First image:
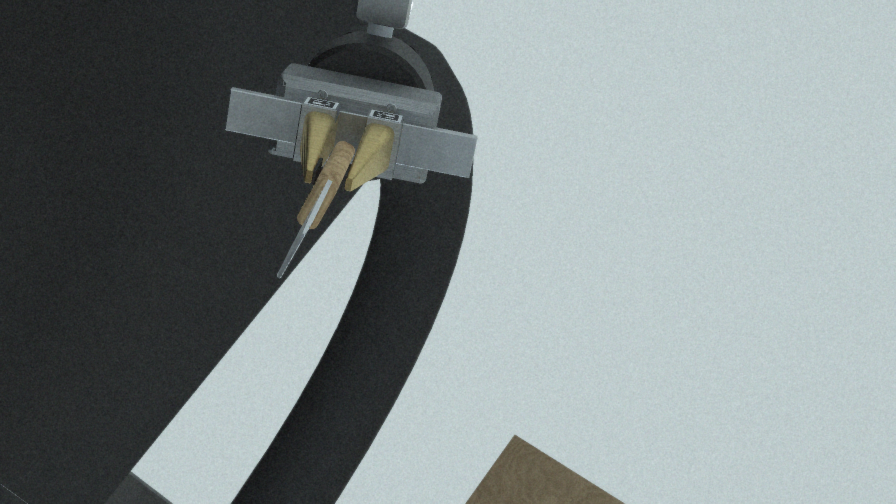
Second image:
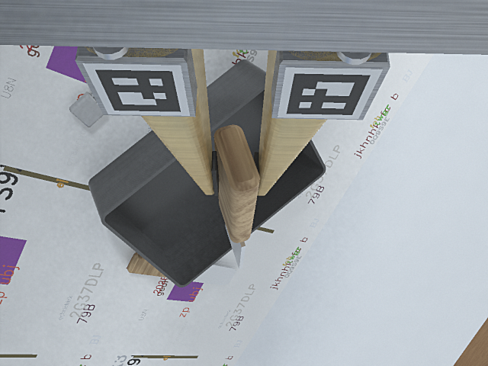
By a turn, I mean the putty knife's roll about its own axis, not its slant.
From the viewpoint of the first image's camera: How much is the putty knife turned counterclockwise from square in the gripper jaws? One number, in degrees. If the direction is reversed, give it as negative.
-18.9
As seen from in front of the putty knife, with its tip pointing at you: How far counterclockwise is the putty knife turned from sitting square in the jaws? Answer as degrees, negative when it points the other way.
-18.9
